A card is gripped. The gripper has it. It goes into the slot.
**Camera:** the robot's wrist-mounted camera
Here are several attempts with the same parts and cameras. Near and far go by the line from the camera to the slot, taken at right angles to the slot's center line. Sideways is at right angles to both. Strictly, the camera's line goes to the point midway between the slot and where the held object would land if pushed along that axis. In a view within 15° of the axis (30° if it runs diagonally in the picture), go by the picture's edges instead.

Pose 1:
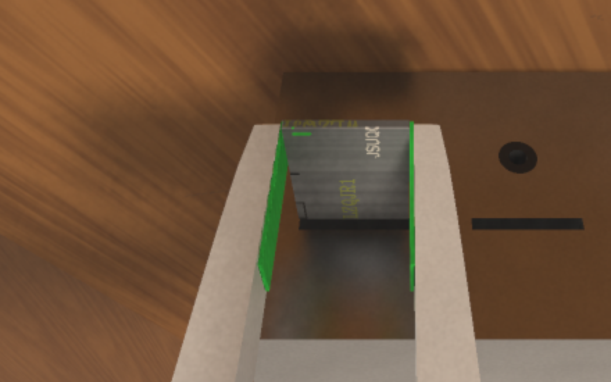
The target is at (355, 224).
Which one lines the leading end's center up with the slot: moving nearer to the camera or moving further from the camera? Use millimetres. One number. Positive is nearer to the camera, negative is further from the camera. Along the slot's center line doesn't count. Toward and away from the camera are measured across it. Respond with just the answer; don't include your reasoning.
0
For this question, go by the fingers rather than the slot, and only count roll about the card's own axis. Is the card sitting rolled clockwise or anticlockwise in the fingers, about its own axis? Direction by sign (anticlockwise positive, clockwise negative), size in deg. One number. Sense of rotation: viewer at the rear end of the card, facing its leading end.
0
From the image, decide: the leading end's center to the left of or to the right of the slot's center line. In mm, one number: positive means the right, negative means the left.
0
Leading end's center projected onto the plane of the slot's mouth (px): (355, 224)

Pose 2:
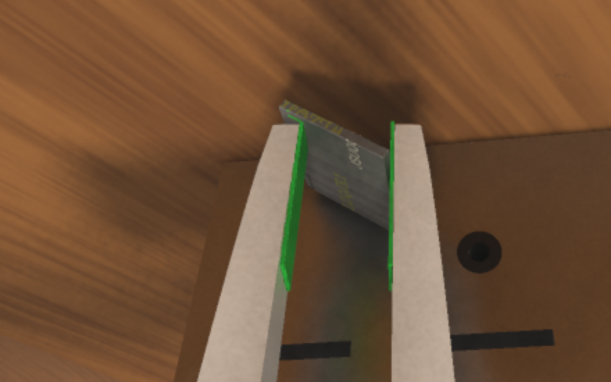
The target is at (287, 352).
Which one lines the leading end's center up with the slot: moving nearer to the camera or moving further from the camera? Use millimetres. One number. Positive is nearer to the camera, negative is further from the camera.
21
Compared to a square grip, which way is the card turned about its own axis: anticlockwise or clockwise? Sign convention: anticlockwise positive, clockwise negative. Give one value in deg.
-31
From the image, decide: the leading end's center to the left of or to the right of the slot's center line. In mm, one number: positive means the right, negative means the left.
24
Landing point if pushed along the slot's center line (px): (355, 209)

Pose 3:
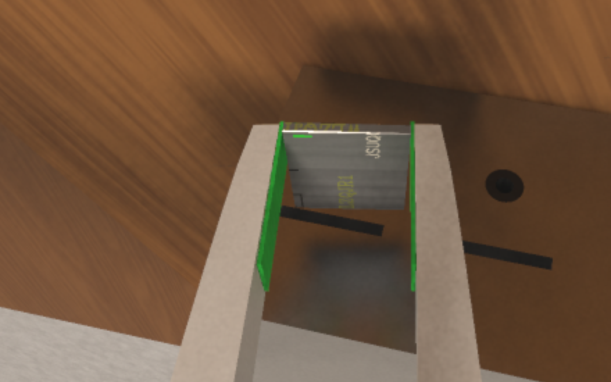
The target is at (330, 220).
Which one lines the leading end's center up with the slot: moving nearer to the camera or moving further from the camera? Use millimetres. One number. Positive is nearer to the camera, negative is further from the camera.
-2
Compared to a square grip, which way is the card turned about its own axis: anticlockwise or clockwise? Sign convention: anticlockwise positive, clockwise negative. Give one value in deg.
0
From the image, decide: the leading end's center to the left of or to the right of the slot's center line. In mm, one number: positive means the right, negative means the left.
5
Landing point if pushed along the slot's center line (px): (352, 225)

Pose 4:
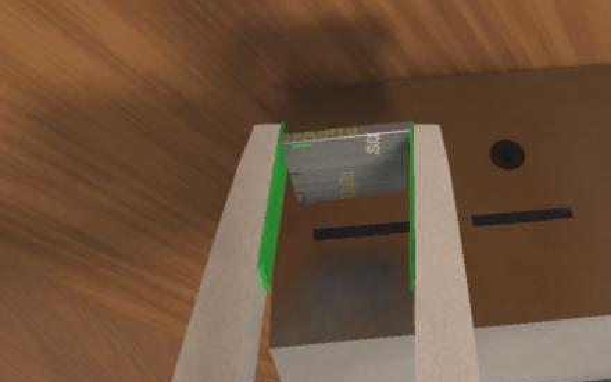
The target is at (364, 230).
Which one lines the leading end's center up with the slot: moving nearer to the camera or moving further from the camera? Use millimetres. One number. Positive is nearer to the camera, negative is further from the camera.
1
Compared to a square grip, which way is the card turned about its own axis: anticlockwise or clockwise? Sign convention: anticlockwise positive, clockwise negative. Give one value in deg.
7
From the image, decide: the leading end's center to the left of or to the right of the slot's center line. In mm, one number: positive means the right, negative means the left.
-2
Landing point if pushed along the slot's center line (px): (354, 227)

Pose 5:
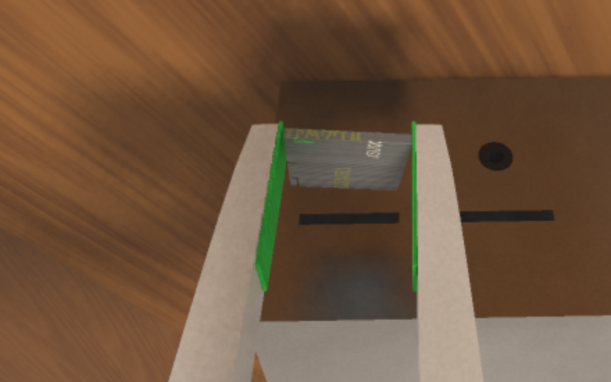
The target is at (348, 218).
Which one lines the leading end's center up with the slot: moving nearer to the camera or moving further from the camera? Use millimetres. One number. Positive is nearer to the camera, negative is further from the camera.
-2
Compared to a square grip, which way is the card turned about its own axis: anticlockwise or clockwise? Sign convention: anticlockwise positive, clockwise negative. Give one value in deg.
-1
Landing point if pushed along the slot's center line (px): (349, 226)

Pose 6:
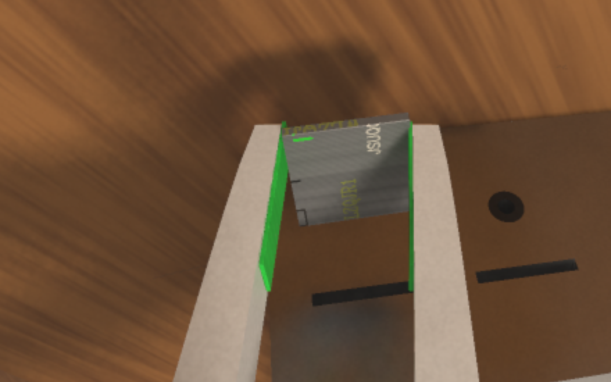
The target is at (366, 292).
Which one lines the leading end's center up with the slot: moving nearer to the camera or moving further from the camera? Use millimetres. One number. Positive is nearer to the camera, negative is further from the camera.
8
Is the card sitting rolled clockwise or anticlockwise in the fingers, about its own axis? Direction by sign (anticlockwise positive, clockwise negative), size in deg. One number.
9
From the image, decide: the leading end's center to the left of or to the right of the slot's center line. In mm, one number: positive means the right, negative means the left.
-3
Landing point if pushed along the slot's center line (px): (353, 261)

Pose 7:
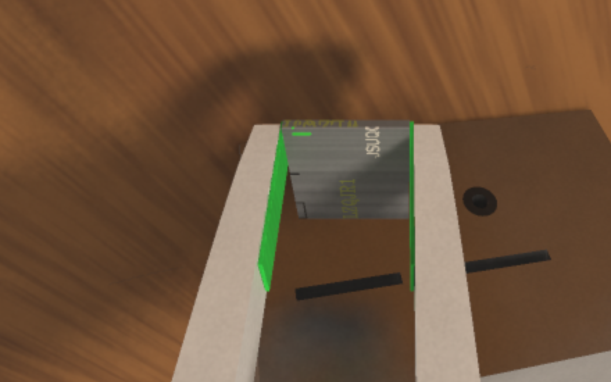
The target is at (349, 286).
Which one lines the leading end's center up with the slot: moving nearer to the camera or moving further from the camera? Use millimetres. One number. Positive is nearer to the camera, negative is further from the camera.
5
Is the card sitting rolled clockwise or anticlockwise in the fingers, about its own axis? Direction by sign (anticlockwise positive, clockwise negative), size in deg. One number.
0
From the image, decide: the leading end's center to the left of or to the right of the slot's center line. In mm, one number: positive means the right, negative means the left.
-2
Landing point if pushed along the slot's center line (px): (346, 264)

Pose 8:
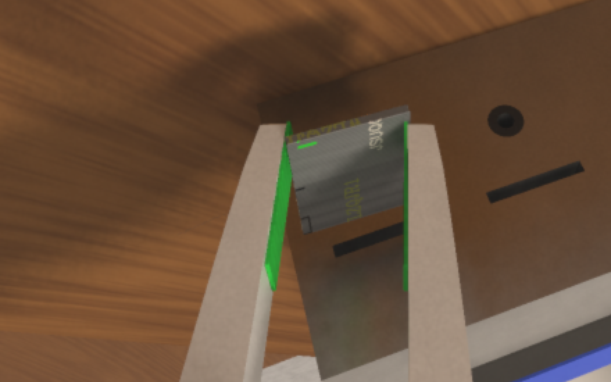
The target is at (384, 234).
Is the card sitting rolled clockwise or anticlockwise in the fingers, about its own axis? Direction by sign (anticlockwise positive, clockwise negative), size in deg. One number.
19
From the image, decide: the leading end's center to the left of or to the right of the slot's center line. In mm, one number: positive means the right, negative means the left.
-5
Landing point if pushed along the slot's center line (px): (362, 236)
